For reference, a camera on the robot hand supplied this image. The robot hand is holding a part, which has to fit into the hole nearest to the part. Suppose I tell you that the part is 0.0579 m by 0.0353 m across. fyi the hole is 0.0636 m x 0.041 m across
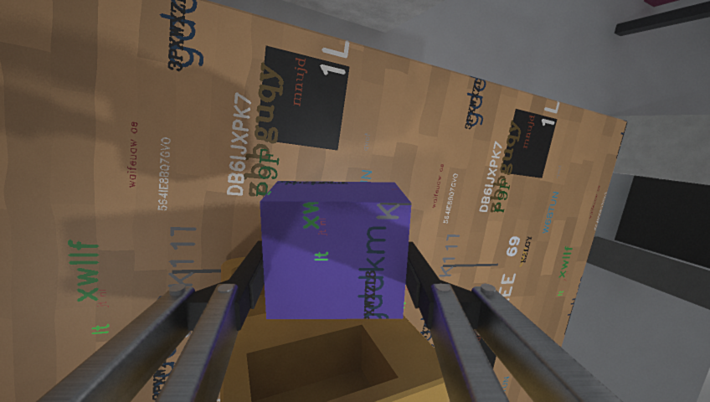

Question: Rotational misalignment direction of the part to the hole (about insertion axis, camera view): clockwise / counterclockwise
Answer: clockwise

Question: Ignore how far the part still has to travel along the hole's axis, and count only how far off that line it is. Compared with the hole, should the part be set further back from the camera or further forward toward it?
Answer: Further forward

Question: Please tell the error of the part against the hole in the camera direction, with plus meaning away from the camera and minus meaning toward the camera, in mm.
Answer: +7.0 mm

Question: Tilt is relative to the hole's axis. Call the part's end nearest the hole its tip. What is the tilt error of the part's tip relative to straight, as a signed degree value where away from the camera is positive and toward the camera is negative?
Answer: +2°

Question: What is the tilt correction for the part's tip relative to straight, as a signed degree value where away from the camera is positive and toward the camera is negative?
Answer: -2°

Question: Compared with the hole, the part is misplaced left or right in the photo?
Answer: Right

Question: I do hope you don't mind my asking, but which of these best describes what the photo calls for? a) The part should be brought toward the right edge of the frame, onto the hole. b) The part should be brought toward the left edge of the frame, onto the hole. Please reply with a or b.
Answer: b

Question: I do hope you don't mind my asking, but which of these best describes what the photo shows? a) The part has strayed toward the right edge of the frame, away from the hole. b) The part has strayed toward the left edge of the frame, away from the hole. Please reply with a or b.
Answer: a
